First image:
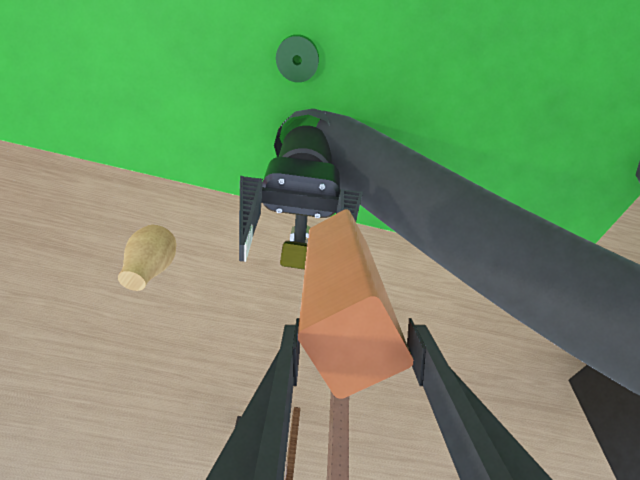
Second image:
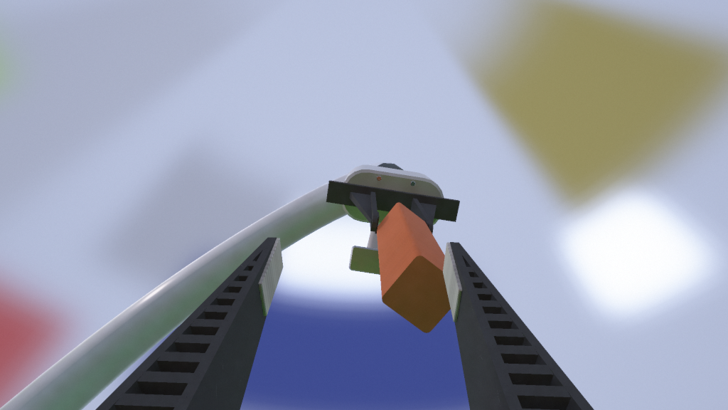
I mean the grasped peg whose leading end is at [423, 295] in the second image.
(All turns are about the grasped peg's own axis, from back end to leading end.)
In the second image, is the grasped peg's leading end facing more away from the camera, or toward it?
toward

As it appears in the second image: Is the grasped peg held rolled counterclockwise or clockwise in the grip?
clockwise

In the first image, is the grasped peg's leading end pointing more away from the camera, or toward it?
away
